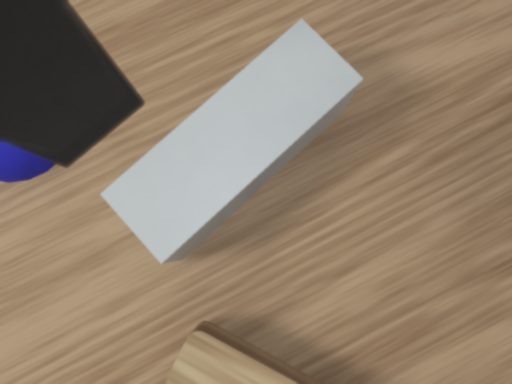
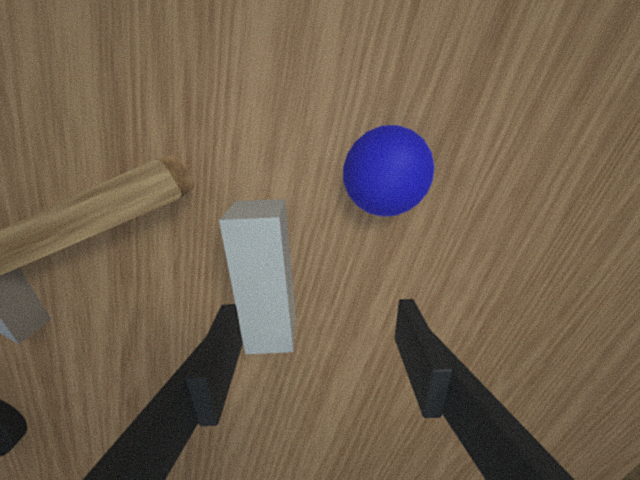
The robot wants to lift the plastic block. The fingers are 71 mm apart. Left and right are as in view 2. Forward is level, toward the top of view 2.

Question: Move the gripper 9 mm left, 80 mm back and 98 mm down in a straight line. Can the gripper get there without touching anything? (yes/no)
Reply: no
